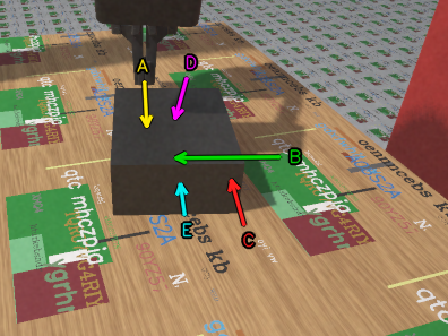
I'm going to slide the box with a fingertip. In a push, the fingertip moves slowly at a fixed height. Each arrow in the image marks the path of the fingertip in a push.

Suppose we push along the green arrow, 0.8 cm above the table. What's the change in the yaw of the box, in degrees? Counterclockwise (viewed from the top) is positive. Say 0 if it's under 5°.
0
